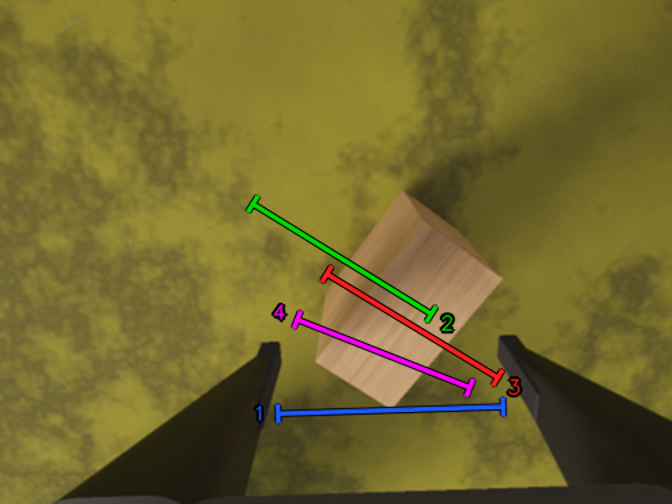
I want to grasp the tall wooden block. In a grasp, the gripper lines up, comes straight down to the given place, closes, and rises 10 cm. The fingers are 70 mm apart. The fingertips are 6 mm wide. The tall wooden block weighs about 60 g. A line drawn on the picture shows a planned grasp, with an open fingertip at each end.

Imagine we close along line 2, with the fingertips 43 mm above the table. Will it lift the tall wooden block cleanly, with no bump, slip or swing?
No
